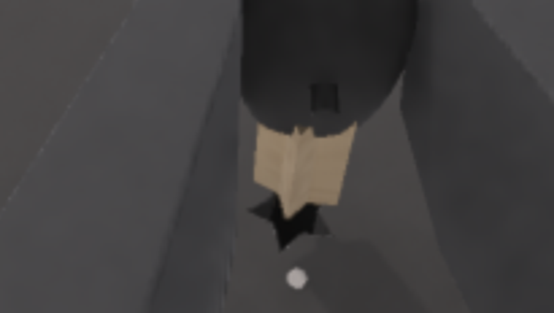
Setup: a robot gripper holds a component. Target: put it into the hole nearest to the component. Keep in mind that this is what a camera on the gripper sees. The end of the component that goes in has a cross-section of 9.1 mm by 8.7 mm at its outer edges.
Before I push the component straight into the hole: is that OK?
Yes. It's lined up and straight, so push it straight in.
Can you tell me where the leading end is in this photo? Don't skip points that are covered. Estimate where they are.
(298, 181)
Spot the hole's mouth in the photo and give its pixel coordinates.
(293, 210)
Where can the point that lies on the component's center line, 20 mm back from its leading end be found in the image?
(315, 81)
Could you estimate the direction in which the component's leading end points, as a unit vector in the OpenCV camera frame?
[-0.03, 0.62, 0.78]
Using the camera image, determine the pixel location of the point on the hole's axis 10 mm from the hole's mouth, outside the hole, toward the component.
(300, 168)
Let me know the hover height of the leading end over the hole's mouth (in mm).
7.1 mm
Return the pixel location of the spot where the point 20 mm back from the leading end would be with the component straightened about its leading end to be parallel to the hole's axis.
(315, 81)
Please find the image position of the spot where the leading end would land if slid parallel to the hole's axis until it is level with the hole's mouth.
(293, 210)
